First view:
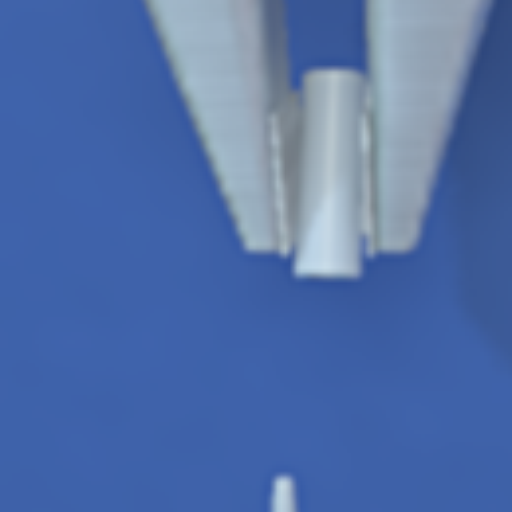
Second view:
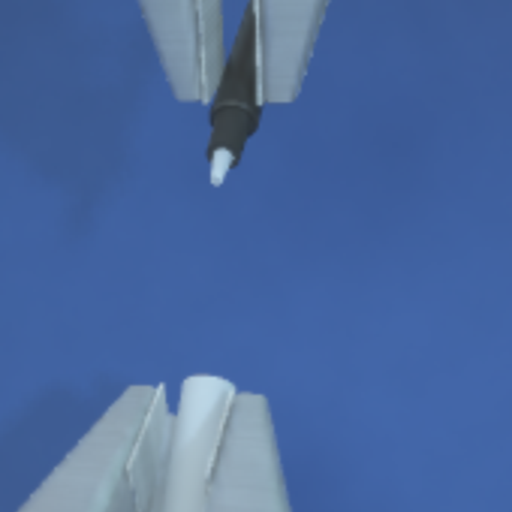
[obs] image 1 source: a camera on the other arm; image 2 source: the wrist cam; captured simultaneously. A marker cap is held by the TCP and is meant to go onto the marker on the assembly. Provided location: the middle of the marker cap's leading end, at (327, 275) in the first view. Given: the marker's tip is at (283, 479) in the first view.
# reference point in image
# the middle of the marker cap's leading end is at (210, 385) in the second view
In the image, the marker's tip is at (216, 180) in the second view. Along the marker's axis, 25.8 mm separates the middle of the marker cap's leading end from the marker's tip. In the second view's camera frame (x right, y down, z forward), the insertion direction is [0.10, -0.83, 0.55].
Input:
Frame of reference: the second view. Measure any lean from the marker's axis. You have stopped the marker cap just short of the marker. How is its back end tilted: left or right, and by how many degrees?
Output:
Right, 3°
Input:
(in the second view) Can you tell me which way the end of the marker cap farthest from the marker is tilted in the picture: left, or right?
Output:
Right
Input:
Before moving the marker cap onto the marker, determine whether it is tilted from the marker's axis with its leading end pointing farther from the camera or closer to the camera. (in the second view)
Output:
Closer
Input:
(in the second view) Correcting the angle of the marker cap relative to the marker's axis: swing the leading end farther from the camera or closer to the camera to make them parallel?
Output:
Farther
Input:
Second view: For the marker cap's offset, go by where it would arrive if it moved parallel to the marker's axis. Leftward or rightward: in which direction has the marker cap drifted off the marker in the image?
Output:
Rightward
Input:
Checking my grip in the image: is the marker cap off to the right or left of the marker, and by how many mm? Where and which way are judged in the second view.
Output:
Right, 8.2 mm
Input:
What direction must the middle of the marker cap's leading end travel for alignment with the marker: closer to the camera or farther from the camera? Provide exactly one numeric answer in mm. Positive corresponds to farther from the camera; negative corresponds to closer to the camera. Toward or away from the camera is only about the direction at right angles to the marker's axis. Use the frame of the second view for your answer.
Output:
-29.1
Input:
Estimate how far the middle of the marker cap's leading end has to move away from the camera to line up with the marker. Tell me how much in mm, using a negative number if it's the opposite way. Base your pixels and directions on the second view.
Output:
-29.1
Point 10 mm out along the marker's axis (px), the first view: (282, 410)
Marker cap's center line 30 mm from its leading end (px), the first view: (334, 97)
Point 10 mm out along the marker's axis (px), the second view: (205, 219)
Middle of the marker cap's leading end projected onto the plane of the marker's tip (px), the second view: (232, 284)
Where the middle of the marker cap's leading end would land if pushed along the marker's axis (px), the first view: (327, 428)
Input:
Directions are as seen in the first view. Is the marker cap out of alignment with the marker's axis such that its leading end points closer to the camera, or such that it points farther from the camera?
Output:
Closer
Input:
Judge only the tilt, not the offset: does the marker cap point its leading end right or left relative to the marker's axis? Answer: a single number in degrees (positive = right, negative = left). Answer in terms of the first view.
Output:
-1
